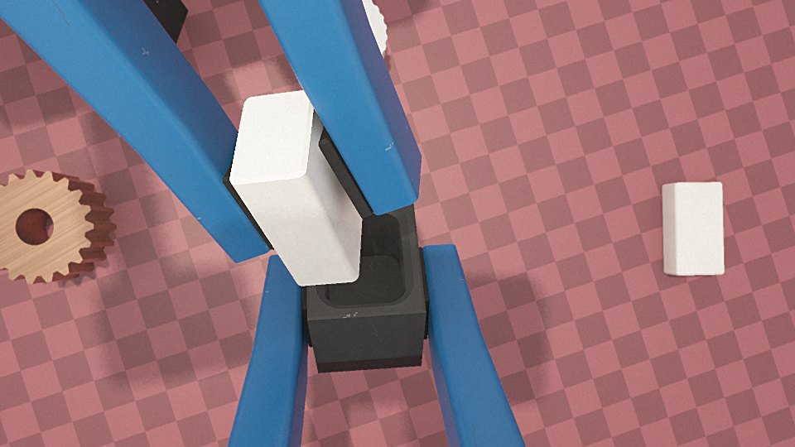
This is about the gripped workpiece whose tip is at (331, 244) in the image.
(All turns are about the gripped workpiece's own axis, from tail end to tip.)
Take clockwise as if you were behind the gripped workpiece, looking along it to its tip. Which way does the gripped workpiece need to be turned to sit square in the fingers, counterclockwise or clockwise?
counterclockwise

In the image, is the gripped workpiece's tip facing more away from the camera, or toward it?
away

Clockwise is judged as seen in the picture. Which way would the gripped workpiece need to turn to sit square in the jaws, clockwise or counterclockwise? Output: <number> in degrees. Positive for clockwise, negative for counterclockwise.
-6

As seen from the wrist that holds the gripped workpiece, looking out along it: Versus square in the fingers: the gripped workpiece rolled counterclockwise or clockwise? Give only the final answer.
clockwise

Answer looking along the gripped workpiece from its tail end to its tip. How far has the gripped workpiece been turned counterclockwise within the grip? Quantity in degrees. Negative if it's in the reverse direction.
-6
